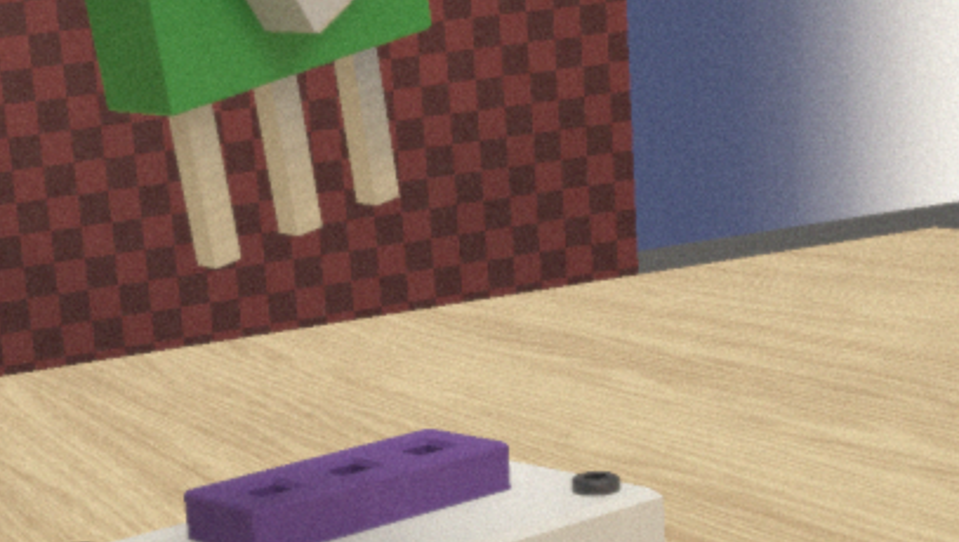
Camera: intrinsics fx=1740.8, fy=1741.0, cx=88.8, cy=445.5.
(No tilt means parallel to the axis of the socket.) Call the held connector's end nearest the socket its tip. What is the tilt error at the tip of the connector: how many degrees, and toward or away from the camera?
10° away from the camera
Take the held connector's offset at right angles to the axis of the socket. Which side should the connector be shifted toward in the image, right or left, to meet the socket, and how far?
Right, 3.3 mm
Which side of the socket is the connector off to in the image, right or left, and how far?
Left, 3.3 mm
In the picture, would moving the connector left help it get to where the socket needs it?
No
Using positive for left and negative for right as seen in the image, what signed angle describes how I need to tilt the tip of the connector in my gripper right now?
5°
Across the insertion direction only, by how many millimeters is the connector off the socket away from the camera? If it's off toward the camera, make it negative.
-2.5 mm
